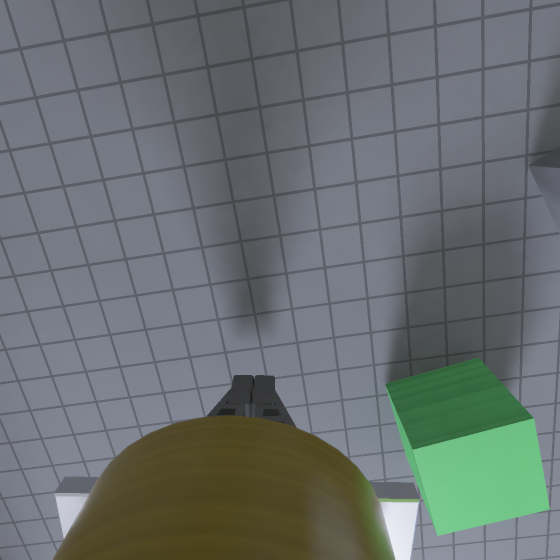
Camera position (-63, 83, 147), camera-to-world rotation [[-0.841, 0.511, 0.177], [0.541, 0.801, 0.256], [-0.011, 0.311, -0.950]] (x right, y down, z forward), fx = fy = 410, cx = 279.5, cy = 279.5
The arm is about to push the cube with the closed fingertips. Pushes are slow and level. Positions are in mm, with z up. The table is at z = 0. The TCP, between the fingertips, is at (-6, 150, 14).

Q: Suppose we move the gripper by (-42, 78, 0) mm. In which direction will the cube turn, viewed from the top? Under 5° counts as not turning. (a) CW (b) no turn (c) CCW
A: c

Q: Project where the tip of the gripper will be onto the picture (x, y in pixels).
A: (447, 482)

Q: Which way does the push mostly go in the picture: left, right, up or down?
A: right

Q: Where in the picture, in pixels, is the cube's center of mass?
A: (459, 440)

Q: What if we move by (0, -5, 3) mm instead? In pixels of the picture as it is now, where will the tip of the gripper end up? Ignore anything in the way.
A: (245, 384)
